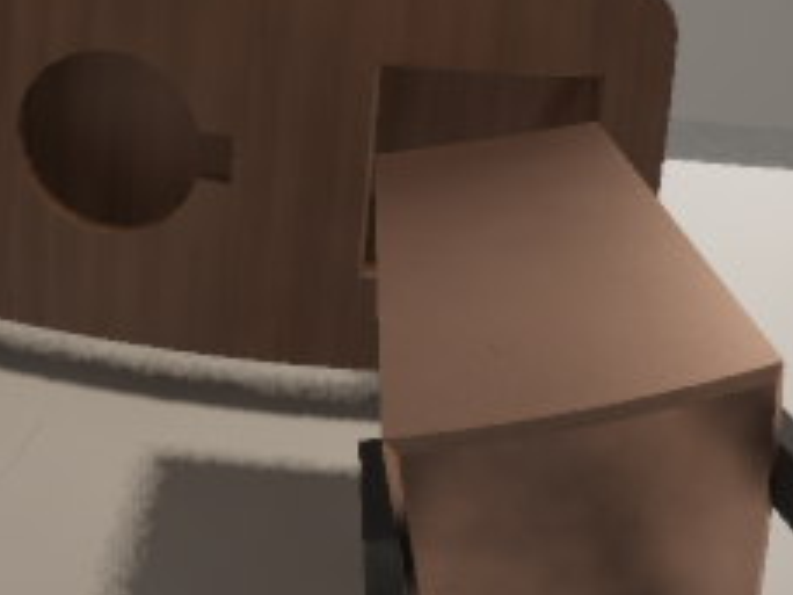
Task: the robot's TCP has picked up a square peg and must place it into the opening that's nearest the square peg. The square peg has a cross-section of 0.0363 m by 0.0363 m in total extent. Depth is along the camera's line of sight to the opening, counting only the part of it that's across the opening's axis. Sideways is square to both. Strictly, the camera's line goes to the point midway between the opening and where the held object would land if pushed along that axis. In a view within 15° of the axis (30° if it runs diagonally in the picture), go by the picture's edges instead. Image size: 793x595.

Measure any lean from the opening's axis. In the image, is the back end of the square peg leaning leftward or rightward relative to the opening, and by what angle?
Leftward, 1.8°
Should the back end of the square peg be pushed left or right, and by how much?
Right, 1.8°
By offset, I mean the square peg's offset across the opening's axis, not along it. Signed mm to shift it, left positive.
-1.5 mm
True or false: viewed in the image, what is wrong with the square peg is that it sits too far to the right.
False
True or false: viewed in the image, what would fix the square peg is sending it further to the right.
True
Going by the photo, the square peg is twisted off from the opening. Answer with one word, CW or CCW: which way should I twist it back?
CW
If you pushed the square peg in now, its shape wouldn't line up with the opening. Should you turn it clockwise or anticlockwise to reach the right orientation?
Turn it clockwise.
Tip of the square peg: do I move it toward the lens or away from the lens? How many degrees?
Away from the lens, 4.7°
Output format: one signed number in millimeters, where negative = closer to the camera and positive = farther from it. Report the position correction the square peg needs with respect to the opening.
-3.2
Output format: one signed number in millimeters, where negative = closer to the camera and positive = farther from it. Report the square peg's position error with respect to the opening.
3.2
